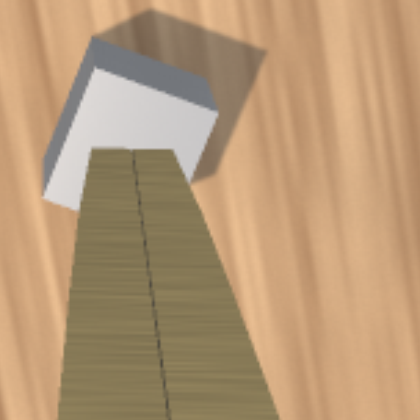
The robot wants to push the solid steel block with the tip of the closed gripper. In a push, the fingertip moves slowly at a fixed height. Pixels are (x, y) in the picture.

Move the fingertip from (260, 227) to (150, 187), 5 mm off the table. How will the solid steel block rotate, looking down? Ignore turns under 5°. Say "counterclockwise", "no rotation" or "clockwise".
clockwise
